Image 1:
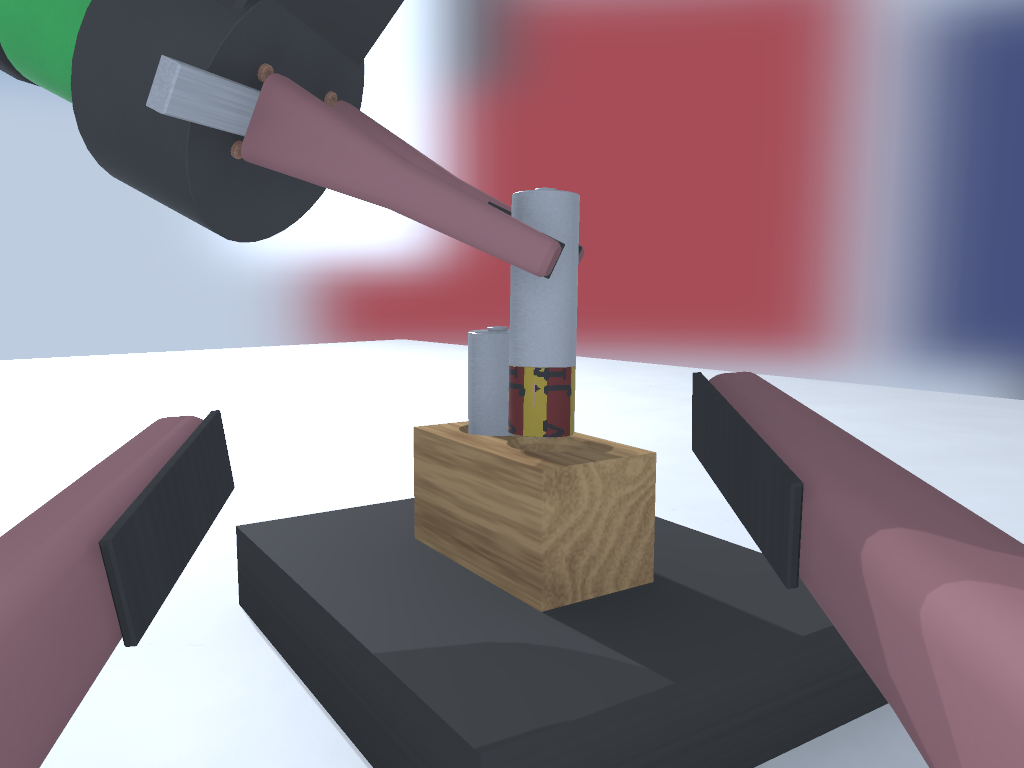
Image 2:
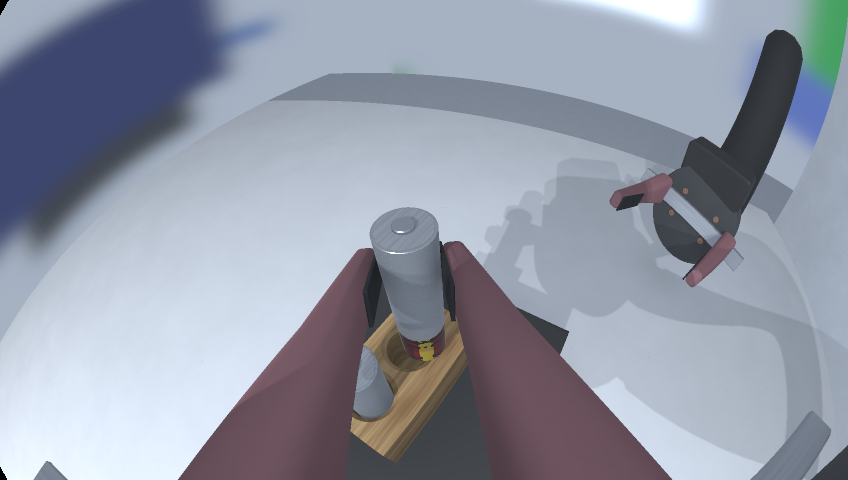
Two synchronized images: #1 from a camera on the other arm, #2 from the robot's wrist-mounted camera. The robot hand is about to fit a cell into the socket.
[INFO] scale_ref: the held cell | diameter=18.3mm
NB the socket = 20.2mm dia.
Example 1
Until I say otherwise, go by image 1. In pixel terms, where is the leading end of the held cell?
(541, 433)

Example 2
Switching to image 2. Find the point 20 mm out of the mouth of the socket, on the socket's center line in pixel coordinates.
(403, 324)

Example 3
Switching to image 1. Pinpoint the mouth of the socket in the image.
(549, 443)

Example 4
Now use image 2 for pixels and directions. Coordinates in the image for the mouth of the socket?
(408, 346)

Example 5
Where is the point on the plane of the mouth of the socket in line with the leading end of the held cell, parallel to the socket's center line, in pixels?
(424, 346)

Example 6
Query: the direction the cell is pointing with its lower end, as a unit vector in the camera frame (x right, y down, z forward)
[0.07, 0.72, 0.69]

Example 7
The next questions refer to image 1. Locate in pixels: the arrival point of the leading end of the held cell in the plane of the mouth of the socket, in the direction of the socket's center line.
(540, 448)

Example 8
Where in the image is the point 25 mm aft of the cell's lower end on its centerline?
(542, 342)

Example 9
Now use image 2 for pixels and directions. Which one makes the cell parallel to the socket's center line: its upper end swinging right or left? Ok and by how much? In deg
2.3 degrees right

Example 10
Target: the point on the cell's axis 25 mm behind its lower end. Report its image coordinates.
(418, 310)

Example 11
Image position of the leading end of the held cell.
(424, 341)

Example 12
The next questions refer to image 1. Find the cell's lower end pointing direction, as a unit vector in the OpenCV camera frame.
[-0.02, 1.00, 0.09]

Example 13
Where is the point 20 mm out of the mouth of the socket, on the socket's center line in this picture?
(549, 373)

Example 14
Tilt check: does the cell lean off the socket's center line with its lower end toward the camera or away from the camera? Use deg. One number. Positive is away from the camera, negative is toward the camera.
-2.2

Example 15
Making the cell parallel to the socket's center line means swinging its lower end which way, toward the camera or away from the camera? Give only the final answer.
away

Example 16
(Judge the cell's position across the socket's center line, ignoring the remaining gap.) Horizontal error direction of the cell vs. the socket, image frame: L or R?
L
